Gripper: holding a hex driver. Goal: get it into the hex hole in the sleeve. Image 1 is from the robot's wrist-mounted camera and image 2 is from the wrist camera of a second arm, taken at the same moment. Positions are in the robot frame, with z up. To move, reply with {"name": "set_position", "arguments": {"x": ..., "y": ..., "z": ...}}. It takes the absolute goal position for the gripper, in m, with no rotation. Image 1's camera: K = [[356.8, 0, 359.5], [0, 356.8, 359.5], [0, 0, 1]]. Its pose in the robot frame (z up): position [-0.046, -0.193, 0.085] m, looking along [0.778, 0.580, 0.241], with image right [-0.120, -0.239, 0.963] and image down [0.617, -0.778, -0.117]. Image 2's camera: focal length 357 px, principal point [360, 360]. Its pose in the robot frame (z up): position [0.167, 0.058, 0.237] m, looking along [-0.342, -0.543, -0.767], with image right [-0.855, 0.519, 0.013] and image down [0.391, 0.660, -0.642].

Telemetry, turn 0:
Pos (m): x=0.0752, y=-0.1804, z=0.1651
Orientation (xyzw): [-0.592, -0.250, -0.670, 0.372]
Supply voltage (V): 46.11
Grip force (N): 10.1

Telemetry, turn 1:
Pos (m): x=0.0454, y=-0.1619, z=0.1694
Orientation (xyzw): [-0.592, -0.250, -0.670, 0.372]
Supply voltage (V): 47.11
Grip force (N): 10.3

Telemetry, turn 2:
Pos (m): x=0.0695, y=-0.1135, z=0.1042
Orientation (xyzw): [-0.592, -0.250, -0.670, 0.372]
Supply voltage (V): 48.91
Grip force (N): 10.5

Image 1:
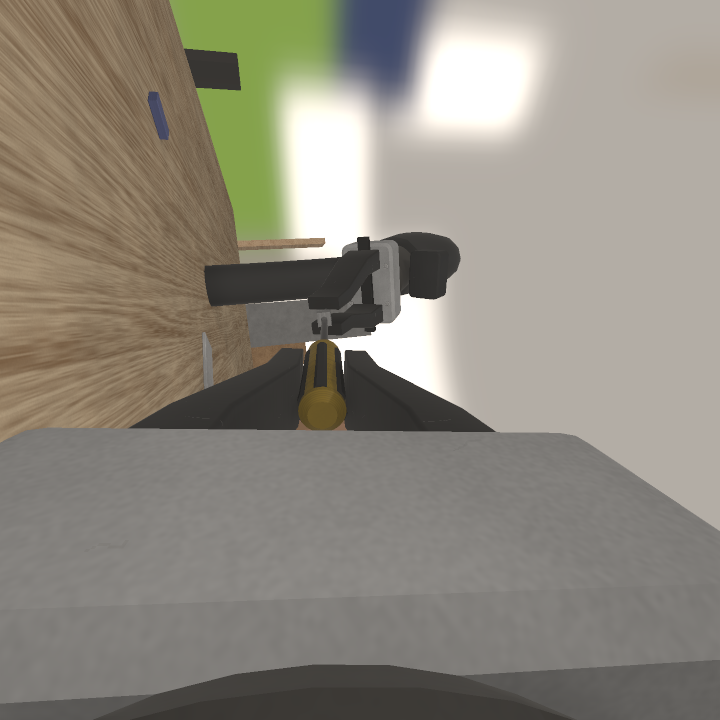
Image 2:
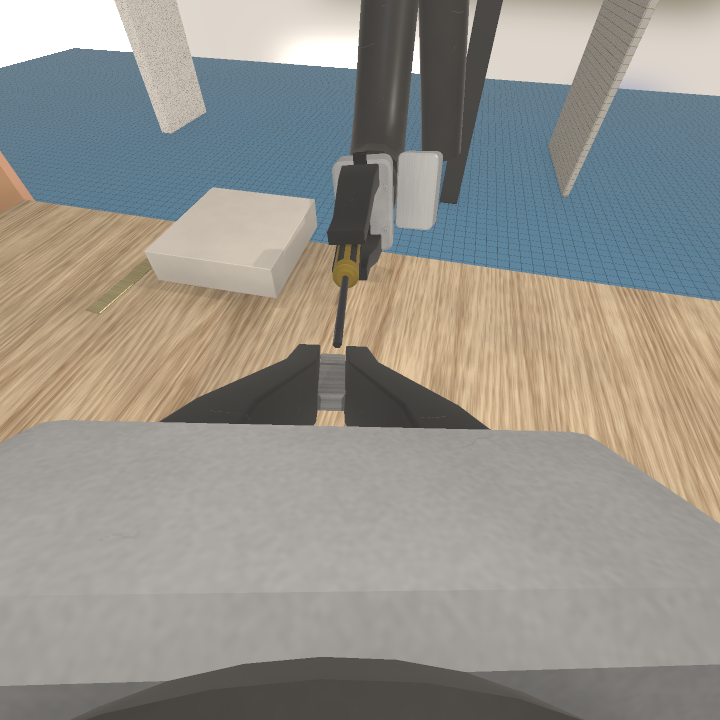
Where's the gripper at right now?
x=0.0695, y=-0.1135, z=0.1042
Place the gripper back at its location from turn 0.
{"name": "set_position", "arguments": {"x": 0.0752, "y": -0.1804, "z": 0.1651}}
